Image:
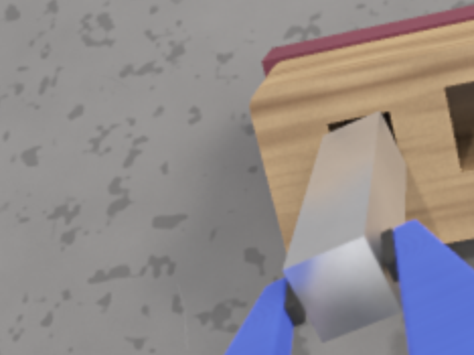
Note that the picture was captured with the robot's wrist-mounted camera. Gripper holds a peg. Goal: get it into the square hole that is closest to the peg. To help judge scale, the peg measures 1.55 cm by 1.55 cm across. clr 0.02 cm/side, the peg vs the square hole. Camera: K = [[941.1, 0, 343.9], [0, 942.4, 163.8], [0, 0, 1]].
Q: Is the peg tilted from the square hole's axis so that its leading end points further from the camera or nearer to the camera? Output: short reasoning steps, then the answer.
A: If it were straight, the peg would be seen about 16° from end-on
It's seen about 19° from end-on
Its rear end leans 19 - 16 = 3° further from the camera, so its leading end points nearer to the camera
=> nearer
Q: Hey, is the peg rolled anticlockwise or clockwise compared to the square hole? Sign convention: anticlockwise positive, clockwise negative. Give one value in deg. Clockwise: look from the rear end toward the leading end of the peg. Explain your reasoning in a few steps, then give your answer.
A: Across its leading end, its midline runs from (336, 162) to (393, 137)
Matched to the square hole, that would run from (334, 156) to (395, 144)
So it's rolled about 13° anticlockwise
=> 13
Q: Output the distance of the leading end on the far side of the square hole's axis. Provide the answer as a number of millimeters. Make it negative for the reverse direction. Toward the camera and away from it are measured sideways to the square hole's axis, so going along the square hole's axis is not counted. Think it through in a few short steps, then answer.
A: Leading end at (364, 150), square hole at (365, 147)
Gap along the axis ≈ 2.1 mm
Pushed straight in, it lands at (365, 148)
Its miss has a component of 0.3 px further from the camera
Scale that way ≈ 3.83 px/mm
Offset = 0.3 / 3.83 = 0.1 mm
=> 0.1
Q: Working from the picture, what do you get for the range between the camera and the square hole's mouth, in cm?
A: 23.6 cm
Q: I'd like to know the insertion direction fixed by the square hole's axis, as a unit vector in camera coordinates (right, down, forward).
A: [0.07, -0.29, 0.95]
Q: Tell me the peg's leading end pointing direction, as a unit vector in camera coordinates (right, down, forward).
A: [0.07, -0.33, 0.94]
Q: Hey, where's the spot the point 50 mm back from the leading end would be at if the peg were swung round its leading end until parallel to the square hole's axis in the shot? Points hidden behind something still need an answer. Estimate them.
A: (352, 220)
